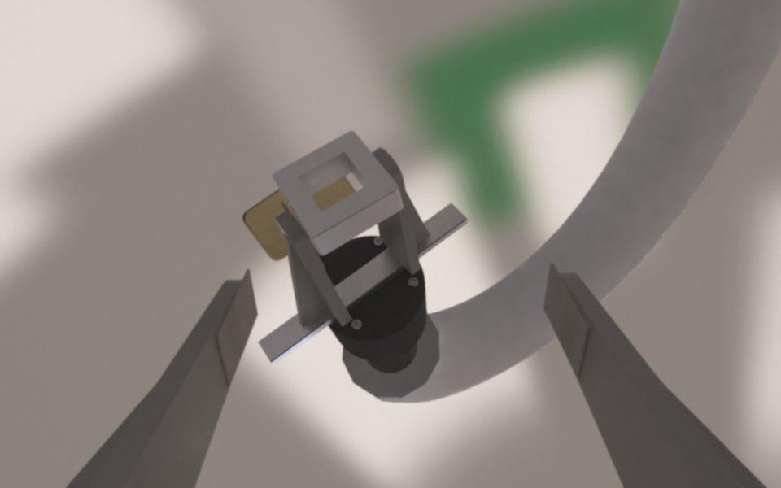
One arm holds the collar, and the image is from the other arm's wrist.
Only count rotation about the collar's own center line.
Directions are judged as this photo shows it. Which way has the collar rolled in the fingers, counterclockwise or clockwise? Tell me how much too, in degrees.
Clockwise, 6°
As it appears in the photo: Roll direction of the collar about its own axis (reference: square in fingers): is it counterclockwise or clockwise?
Clockwise
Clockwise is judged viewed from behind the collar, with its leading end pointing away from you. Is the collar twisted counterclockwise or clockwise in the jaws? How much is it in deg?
Counterclockwise, 6°
